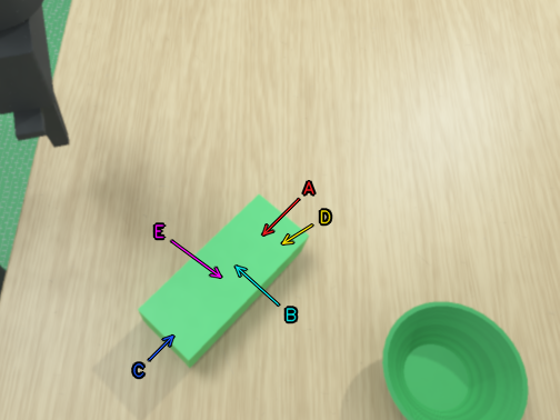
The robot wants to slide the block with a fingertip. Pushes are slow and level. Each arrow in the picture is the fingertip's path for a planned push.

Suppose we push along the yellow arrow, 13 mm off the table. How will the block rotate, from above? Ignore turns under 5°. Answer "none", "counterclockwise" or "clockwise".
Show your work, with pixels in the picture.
The push goes from [312, 225] to [283, 243].
In the picture, it goes mostly left.
The center of mass is at [225, 278].
The push's line passes through the center of mass.
Pushing left, through the center of mass, slides it with almost no turn.
Answer: none
